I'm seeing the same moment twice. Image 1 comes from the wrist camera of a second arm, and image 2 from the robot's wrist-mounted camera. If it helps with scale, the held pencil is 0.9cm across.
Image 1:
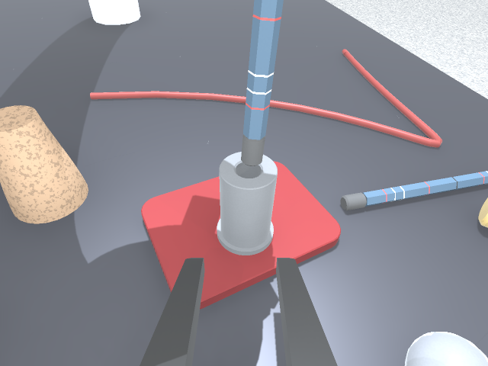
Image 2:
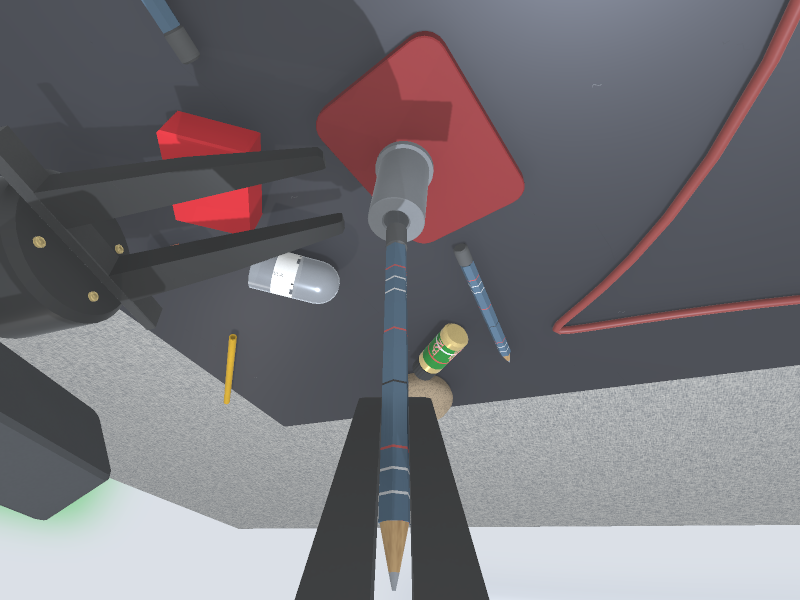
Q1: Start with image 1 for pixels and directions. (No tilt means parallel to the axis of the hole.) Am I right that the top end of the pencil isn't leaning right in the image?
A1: No
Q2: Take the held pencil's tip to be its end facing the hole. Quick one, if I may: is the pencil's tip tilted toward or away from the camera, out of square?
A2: Toward
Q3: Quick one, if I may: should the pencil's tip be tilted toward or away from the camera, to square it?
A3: Away
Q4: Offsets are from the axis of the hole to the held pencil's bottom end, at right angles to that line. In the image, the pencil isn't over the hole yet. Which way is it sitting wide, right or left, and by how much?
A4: Right, 1 mm
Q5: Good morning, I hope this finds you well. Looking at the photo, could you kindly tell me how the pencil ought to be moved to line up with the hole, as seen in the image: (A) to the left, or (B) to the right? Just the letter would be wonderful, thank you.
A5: A
